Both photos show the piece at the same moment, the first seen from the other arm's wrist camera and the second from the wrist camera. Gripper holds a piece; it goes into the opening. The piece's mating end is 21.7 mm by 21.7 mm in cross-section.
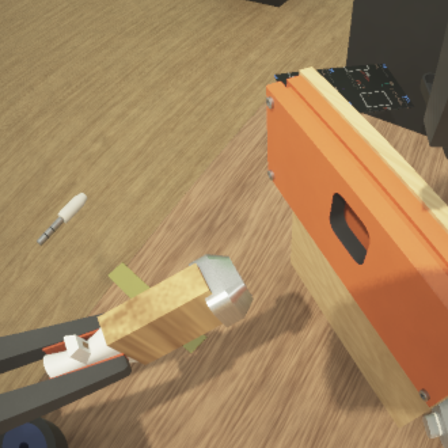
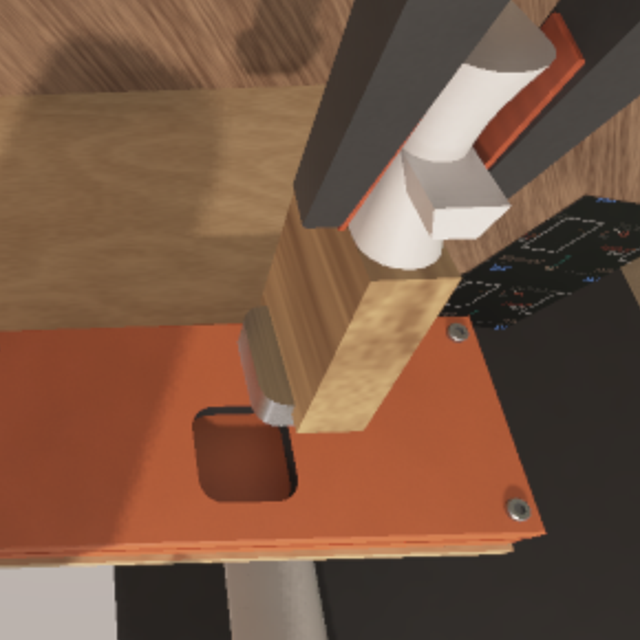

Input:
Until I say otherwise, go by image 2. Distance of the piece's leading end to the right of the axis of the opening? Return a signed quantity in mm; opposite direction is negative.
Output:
0.3
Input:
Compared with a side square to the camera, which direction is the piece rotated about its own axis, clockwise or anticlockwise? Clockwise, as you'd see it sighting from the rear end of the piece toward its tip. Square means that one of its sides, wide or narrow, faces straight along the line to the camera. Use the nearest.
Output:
Anticlockwise
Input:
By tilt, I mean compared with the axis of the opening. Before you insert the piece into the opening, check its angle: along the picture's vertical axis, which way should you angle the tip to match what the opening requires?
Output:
Up
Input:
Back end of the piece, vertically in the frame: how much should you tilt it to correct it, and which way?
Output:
11°, down
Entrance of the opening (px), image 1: x=348, y=229
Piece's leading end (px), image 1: x=241, y=277
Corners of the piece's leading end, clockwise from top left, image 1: x=227, y=253, x=237, y=270, x=255, y=301, x=245, y=286
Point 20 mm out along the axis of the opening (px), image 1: x=302, y=250
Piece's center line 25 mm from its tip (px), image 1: x=179, y=312
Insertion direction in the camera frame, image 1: [0.88, -0.36, 0.31]
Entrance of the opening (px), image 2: x=244, y=452
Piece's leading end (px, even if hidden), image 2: x=294, y=391
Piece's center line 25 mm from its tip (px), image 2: x=329, y=311
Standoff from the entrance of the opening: 44.6 mm
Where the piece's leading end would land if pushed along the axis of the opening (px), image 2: x=245, y=452
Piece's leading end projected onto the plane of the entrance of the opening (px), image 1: x=347, y=228
